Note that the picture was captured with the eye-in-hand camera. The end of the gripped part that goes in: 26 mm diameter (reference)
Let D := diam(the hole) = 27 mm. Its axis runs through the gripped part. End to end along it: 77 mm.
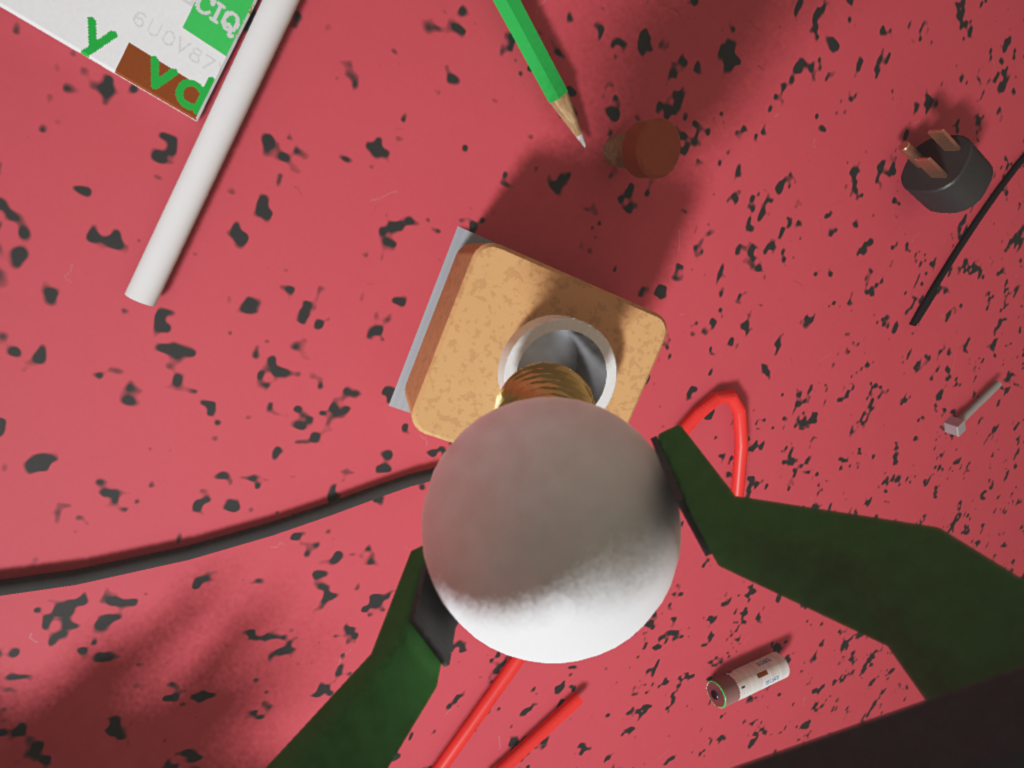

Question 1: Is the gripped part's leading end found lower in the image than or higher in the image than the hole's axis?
lower
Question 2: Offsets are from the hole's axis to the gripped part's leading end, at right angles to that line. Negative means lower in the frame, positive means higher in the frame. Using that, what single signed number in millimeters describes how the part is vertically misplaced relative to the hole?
-5 mm
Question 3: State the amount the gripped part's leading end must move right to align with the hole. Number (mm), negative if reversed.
9
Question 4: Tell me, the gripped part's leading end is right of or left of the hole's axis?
left
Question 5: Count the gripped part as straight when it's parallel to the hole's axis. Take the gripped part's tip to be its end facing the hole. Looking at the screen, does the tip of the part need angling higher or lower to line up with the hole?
Lower
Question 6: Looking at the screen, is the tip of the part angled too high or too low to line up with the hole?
Too high
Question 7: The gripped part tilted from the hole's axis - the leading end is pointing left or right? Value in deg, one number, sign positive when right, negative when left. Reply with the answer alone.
15
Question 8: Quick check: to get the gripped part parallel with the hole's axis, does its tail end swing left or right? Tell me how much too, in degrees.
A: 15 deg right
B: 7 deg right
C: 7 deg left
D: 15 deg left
A
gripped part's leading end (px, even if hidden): (544, 406)
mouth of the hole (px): (562, 377)
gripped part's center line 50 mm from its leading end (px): (549, 509)
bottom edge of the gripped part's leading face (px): (544, 447)
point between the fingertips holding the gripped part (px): (551, 513)
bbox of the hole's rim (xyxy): [515, 330, 606, 423]
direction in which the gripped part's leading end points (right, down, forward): [0.03, -0.35, 0.94]
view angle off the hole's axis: 21 deg
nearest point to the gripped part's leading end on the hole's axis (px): (577, 387)
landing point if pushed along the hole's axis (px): (531, 395)
